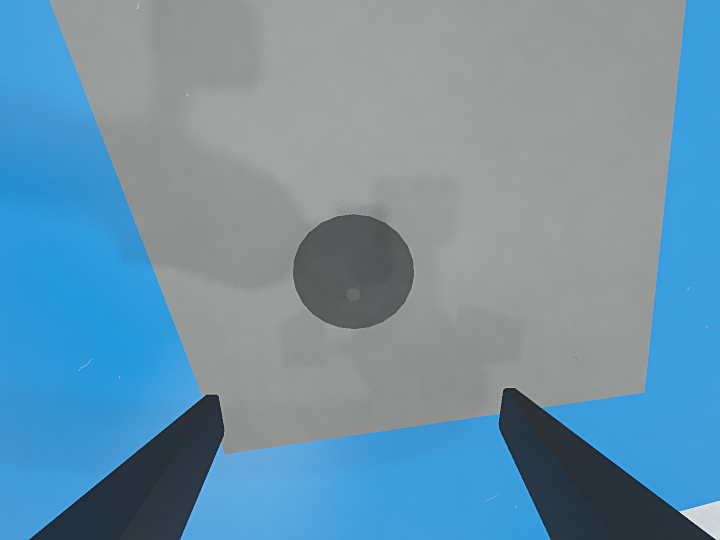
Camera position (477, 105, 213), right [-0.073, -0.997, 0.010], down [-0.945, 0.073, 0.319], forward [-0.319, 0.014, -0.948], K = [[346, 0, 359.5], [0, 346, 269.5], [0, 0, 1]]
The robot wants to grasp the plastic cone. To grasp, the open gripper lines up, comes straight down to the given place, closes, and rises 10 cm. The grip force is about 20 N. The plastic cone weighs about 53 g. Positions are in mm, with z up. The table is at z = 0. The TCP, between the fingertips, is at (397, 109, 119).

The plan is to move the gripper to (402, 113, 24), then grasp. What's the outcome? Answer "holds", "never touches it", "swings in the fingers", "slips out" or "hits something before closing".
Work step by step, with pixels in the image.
Open fingertips: (273, 290) and (430, 287)
Their height above the table: 24 mm
Way in: clear.
The fingers overlap it by 9 mm from their tips.
They meet a corner or a slope.
That's too steep for friction to hold.
Answer: slips out
